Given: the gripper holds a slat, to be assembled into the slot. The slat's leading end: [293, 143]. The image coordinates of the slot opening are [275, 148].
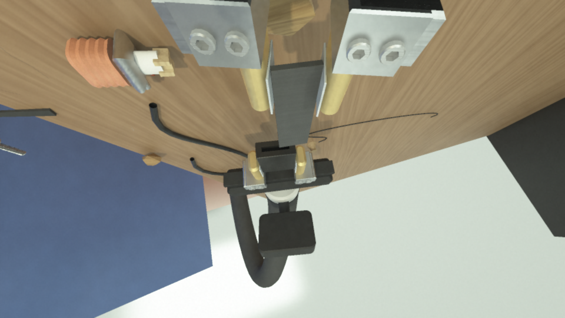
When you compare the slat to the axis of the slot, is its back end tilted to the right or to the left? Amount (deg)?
0 degrees

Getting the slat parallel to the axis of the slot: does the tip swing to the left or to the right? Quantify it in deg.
0 degrees

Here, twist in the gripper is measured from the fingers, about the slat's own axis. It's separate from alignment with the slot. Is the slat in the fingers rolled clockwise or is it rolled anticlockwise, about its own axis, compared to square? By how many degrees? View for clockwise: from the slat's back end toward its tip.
Anticlockwise, 13 degrees

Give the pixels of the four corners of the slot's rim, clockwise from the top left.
[261, 147], [289, 144], [289, 148], [261, 152]

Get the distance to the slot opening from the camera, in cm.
13.7 cm

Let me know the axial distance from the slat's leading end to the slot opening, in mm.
8 mm

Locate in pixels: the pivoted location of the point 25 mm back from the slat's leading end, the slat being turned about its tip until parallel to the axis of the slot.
[294, 124]

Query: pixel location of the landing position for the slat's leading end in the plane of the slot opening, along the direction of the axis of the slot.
[292, 148]
